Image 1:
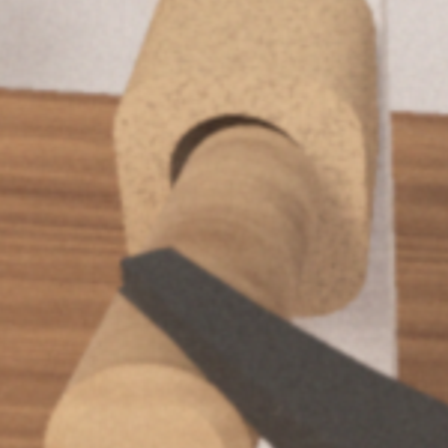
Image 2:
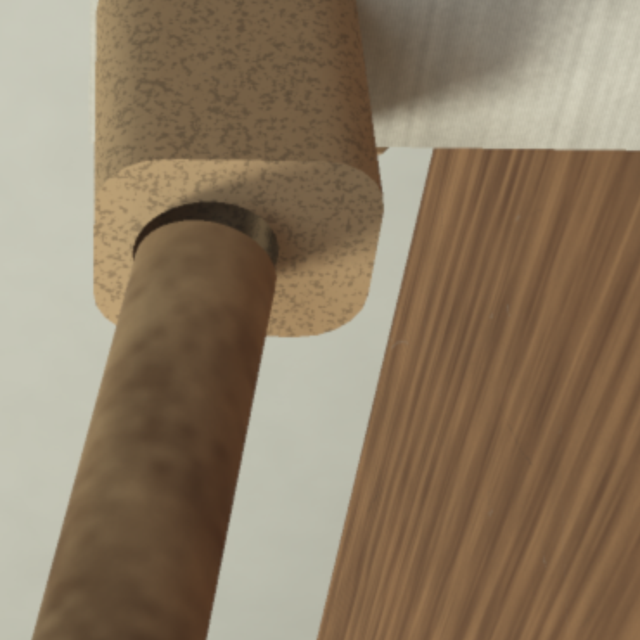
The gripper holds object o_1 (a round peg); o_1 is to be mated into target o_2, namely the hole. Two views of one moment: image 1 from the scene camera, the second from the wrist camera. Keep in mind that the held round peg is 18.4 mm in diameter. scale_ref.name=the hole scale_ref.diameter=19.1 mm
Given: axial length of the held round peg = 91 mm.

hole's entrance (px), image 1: (240, 177)
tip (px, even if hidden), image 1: (253, 189)
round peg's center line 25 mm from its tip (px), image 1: (232, 245)
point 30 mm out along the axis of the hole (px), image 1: (215, 288)
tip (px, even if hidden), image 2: (207, 261)
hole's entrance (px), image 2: (205, 254)
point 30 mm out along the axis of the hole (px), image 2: (213, 434)
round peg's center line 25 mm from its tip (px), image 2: (173, 409)
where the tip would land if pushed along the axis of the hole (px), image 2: (206, 243)
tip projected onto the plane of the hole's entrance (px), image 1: (256, 178)

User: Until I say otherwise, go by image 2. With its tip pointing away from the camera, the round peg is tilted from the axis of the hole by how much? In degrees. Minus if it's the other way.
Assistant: 1.1

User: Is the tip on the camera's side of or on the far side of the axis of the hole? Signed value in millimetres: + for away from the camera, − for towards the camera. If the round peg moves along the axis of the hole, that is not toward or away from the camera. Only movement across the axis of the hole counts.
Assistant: -2.0

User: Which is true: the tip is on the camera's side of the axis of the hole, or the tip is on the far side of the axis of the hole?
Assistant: camera's side

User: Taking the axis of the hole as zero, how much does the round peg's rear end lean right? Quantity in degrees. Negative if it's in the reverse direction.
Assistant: -11.3

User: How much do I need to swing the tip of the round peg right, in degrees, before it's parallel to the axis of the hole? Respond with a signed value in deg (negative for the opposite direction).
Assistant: -11.3

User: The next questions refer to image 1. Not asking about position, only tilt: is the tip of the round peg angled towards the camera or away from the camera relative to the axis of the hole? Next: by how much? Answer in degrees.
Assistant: 11.0° away

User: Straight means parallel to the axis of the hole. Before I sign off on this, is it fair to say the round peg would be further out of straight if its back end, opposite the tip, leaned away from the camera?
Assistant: No
